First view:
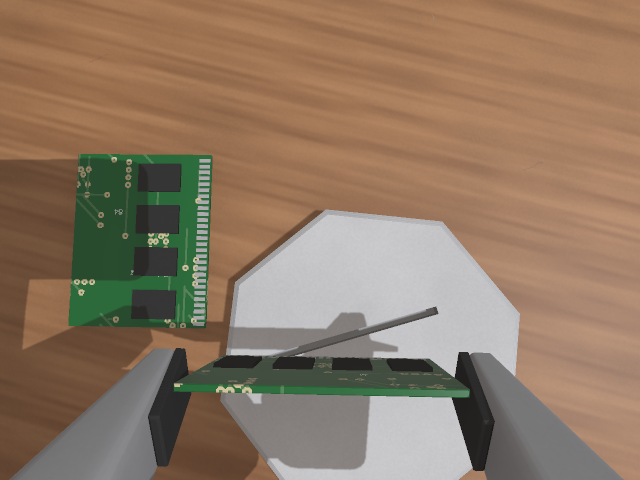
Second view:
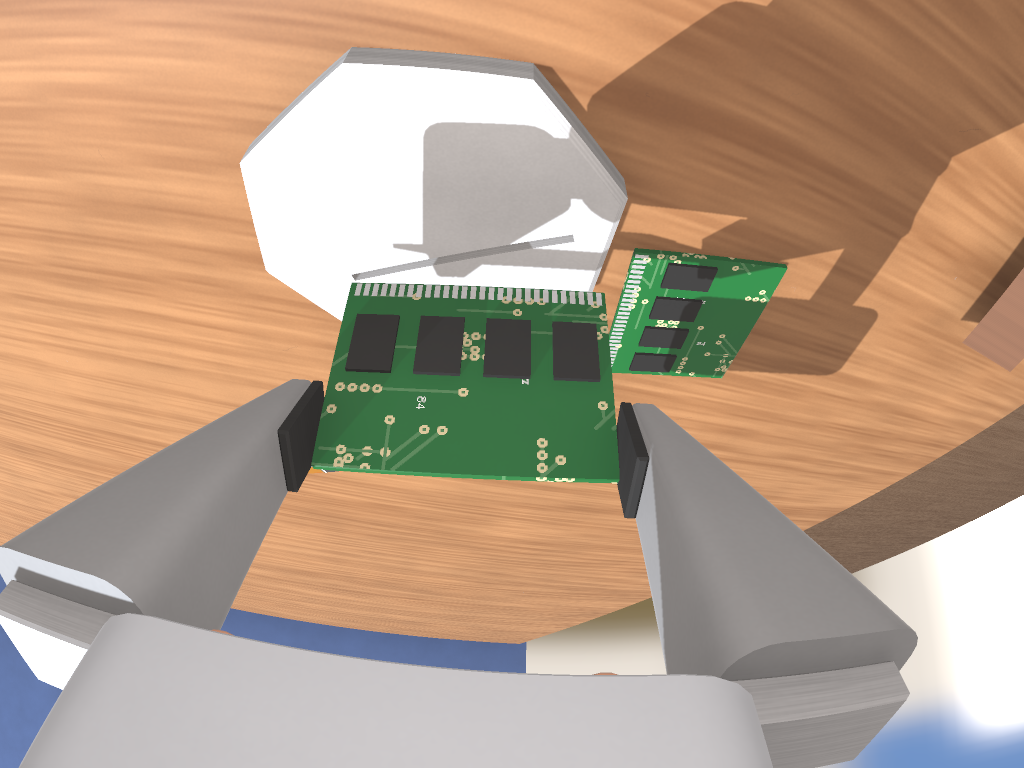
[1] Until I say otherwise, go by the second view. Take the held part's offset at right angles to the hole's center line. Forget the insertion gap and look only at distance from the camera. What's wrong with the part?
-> Too close to the camera.
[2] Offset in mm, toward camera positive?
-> 5.6 mm
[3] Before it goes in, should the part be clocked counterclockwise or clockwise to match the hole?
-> counterclockwise
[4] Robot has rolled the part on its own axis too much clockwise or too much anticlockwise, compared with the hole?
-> clockwise
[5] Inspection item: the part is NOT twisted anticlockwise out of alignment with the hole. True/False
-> True
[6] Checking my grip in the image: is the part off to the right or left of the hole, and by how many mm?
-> Right, 5.4 mm
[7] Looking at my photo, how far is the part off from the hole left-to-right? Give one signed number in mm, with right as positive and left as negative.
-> +5.4 mm
